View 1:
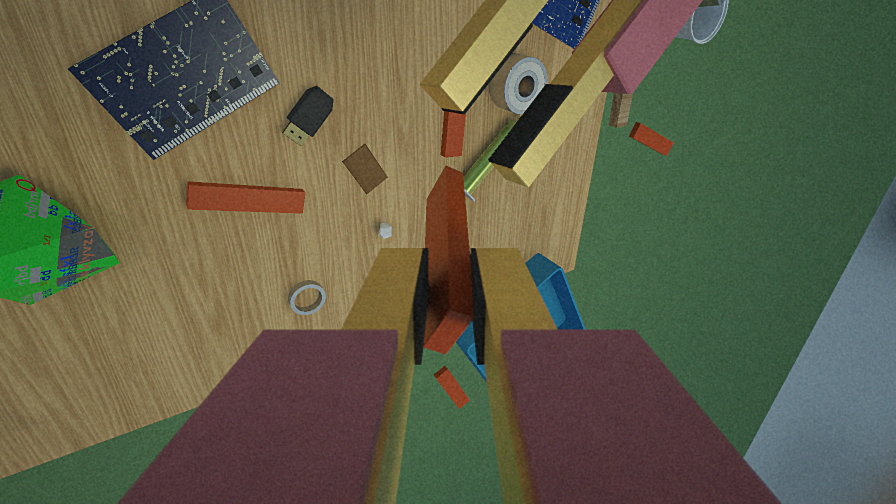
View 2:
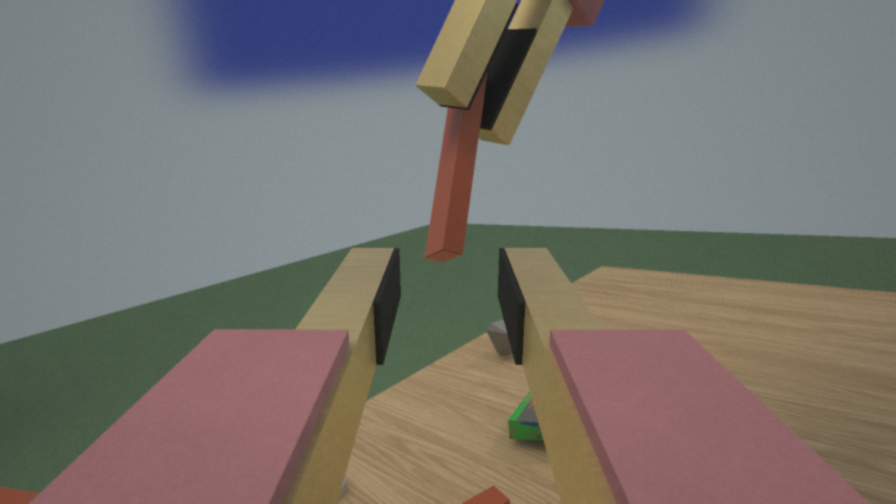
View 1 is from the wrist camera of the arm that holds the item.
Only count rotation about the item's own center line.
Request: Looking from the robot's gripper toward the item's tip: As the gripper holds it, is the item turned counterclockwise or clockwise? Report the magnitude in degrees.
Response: Clockwise, 27 degrees
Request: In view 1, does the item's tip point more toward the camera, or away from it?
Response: Away
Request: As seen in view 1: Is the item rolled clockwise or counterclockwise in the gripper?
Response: Clockwise
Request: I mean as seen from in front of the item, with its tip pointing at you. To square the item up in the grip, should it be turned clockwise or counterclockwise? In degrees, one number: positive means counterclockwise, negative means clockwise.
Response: -27
